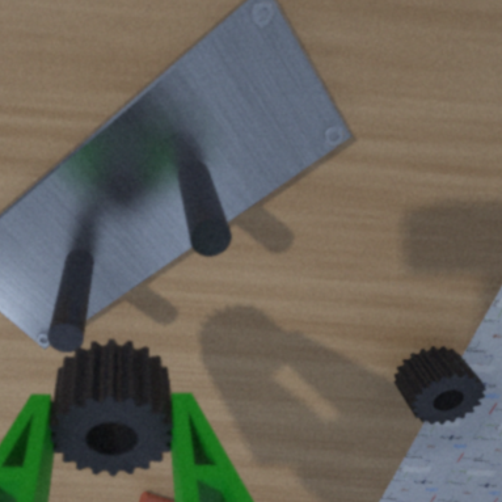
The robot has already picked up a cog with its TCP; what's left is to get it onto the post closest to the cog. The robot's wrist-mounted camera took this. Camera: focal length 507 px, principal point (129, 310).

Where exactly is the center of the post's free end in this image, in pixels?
(65, 338)
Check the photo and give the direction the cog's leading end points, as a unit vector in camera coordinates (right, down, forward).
[-0.01, -0.62, 0.78]
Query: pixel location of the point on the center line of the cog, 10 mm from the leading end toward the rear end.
(112, 408)
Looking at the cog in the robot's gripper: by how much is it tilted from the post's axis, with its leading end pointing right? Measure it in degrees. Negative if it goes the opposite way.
-1
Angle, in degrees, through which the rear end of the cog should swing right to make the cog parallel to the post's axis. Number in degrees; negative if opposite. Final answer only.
-1
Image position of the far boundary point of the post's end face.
(64, 352)
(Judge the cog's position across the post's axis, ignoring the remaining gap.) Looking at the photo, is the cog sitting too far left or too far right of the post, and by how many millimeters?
Too far right, 16 mm
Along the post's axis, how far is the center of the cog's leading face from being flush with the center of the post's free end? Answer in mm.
23 mm
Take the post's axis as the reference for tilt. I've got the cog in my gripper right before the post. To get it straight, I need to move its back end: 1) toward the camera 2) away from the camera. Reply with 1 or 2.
1
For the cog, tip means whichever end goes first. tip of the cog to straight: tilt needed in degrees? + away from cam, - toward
+4°
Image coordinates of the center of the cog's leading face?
(113, 381)
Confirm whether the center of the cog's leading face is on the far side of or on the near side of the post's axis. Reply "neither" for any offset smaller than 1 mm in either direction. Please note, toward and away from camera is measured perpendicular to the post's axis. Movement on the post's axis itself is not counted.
Near side
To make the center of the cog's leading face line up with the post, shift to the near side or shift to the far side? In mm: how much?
5 mm to the far side
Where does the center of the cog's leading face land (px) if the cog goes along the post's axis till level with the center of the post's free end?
(115, 331)
